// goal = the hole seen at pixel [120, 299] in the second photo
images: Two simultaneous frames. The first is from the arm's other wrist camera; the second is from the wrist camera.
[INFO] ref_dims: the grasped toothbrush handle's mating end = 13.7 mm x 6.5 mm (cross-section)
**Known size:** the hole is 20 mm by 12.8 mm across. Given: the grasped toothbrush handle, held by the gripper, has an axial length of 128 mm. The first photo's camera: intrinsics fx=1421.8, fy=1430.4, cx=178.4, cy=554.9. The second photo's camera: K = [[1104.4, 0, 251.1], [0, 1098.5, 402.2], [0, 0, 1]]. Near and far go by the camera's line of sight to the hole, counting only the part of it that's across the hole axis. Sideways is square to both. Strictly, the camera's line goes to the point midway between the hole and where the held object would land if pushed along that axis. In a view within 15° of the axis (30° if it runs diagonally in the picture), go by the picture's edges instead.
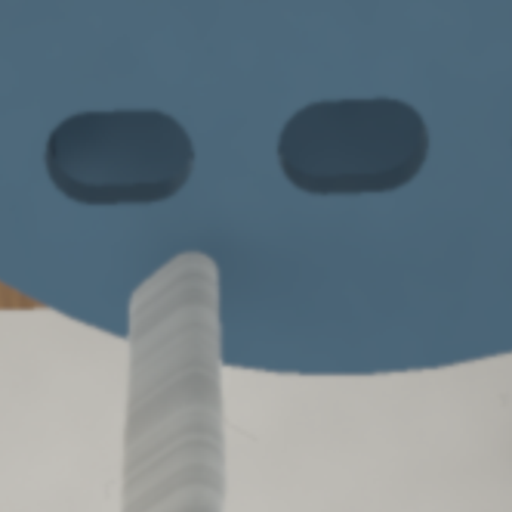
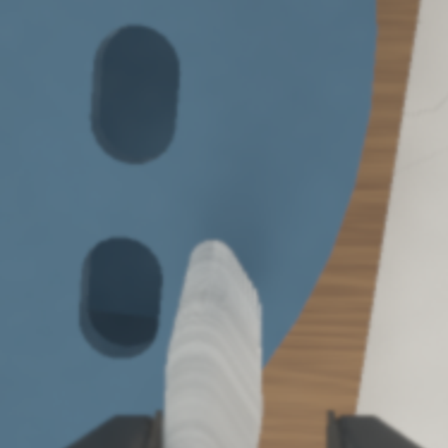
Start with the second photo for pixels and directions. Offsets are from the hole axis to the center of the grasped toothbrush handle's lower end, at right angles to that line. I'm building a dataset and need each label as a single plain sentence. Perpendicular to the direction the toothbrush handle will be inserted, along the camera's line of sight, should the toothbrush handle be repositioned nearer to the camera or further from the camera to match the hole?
It should be repositioned further from the camera.

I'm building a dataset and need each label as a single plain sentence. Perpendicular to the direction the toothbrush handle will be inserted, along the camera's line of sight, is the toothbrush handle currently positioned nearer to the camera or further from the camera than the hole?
It is positioned nearer to the camera.

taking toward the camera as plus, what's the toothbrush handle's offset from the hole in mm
+12 mm

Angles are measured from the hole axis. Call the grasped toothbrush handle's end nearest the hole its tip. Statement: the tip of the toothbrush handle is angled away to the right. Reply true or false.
false

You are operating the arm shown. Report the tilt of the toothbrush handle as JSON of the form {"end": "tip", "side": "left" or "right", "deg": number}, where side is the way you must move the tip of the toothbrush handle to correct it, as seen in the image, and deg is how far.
{"end": "tip", "side": "right", "deg": 3}

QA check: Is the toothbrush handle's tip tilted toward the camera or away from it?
The tip is tilted 2° away from the camera.

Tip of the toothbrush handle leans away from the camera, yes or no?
Yes

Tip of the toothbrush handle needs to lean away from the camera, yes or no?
No

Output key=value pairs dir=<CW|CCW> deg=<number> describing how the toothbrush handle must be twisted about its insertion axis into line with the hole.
dir=CW deg=37

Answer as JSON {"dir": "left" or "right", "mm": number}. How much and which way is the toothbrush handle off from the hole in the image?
{"dir": "right", "mm": 13}

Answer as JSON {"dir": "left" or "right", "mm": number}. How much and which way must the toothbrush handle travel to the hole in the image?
{"dir": "left", "mm": 13}
